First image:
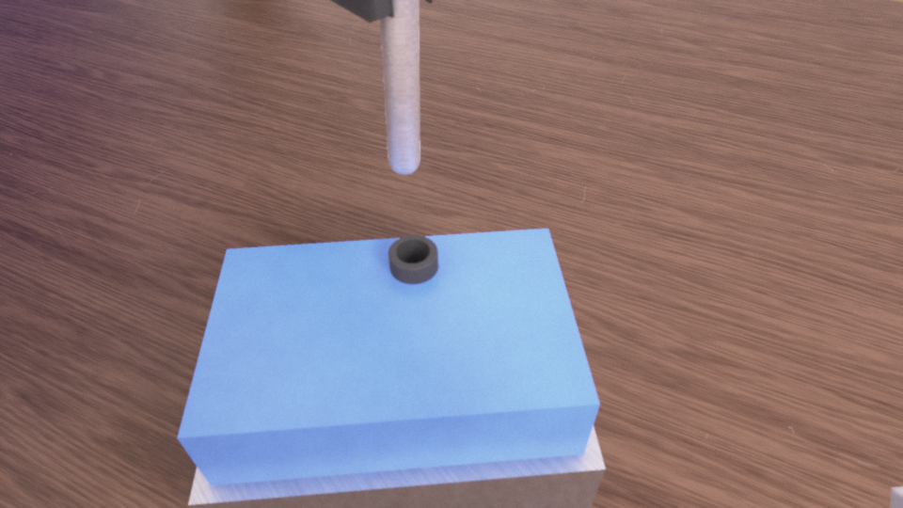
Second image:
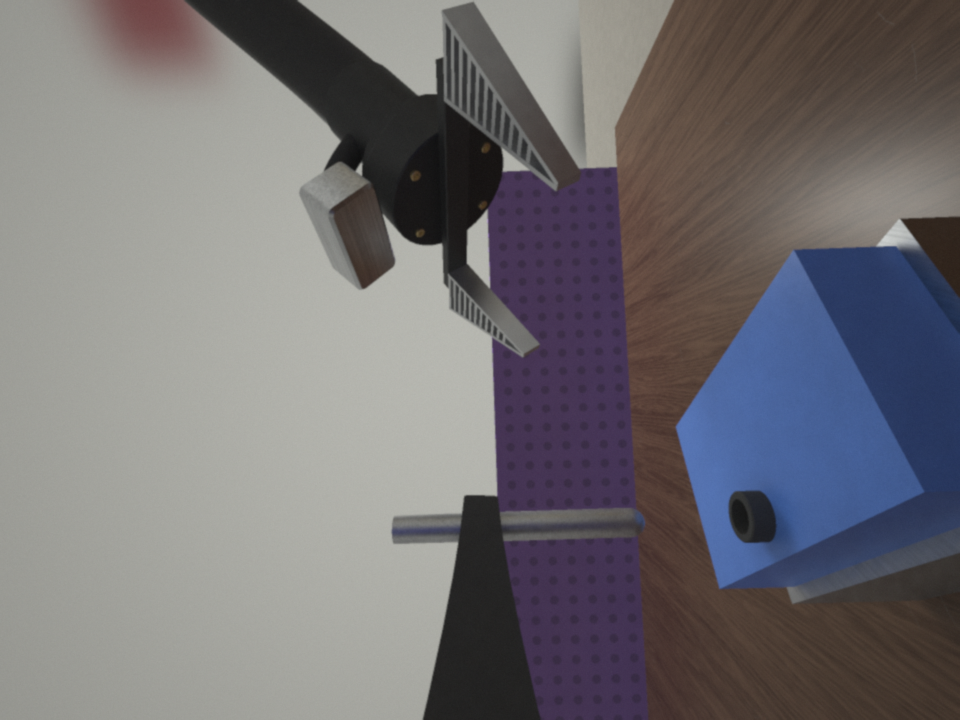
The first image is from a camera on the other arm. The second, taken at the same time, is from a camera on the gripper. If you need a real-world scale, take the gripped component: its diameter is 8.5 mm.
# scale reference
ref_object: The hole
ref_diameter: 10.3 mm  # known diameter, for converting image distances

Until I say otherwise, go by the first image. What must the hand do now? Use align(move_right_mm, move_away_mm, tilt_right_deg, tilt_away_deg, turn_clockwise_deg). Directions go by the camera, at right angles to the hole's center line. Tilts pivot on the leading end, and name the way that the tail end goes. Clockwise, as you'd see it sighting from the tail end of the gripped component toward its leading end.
align(0.5, -0.9, -2, 1, 0)
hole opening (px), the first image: (413, 251)
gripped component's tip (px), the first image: (404, 171)
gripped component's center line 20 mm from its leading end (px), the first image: (402, 105)
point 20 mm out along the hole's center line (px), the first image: (408, 200)
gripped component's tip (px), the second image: (644, 521)
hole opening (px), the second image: (739, 516)
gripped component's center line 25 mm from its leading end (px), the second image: (561, 524)
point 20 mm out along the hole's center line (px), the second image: (673, 518)
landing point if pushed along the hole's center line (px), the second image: (741, 519)
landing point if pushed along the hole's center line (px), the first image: (411, 249)
